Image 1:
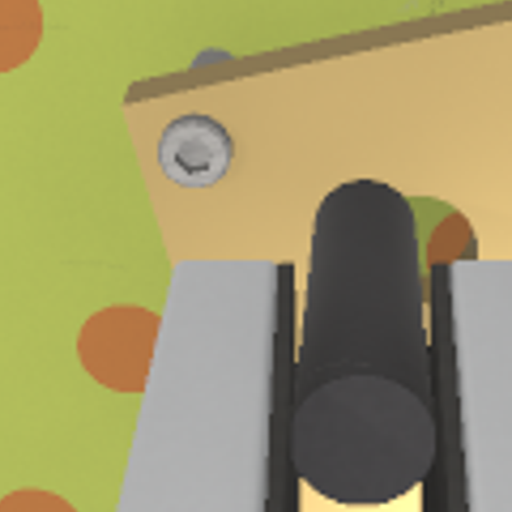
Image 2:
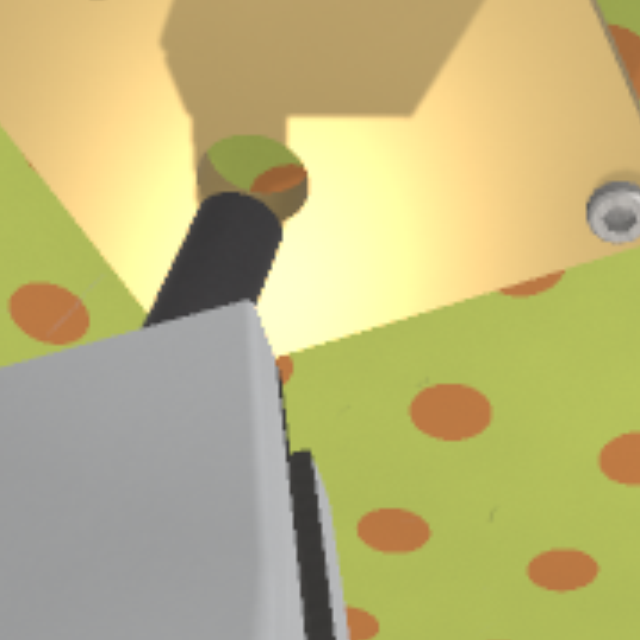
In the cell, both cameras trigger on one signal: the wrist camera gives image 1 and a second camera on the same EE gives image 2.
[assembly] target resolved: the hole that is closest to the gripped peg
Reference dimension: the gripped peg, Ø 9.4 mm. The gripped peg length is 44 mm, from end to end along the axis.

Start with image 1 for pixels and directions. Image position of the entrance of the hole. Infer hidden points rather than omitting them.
(415, 251)
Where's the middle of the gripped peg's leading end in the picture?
(364, 228)
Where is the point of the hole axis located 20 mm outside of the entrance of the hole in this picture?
(426, 363)
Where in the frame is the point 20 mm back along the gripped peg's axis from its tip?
(363, 307)
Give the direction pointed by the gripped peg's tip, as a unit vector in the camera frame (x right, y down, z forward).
[0.02, -0.35, 0.94]
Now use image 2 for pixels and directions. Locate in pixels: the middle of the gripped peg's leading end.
(239, 226)
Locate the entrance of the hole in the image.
(252, 181)
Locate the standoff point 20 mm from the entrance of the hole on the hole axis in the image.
(220, 311)
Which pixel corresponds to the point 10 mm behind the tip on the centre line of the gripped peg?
(211, 291)
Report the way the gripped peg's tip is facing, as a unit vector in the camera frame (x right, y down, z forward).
[0.32, -0.71, 0.62]
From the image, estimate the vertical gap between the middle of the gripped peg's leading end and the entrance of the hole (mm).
1
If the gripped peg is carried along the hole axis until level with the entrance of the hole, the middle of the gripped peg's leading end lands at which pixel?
(240, 222)
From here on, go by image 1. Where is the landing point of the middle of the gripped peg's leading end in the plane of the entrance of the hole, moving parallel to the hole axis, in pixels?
(364, 224)
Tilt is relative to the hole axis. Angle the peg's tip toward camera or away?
toward
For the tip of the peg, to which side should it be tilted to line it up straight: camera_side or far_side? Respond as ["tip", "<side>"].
["tip", "camera_side"]
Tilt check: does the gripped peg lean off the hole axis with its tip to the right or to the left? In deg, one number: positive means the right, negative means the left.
0
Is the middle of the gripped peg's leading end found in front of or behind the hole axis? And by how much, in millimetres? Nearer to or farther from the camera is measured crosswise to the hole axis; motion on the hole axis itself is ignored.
3 mm in front
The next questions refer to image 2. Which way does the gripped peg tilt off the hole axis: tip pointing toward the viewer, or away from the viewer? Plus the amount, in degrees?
5° toward
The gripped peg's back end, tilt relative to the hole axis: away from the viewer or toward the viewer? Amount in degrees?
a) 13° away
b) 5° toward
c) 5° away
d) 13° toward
c
